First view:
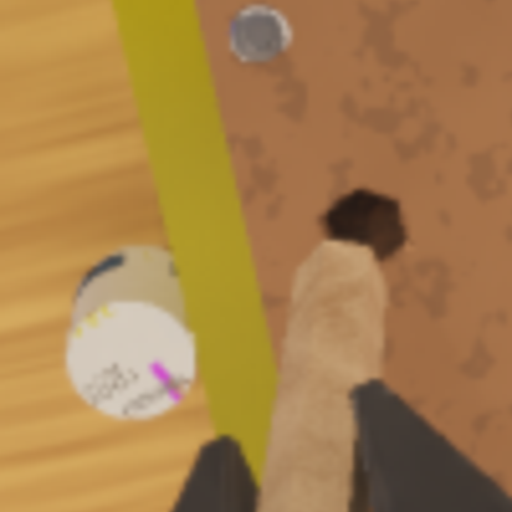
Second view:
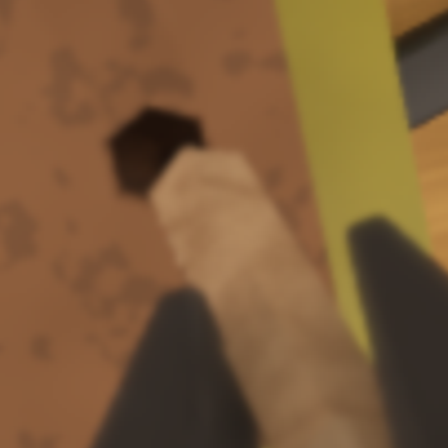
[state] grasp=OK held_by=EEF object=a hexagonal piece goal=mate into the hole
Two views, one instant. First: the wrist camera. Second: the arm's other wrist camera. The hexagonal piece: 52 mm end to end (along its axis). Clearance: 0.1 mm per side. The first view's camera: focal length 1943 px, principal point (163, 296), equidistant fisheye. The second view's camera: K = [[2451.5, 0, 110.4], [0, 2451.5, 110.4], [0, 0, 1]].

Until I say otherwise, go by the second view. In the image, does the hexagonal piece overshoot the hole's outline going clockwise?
No.
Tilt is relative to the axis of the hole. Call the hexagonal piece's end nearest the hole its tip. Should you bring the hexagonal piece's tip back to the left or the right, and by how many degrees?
The right, 5°
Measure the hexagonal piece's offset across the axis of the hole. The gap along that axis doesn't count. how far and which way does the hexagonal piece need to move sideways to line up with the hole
2.7 mm left
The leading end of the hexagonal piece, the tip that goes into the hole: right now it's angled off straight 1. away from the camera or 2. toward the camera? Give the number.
1
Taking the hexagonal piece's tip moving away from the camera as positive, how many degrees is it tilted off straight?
2°
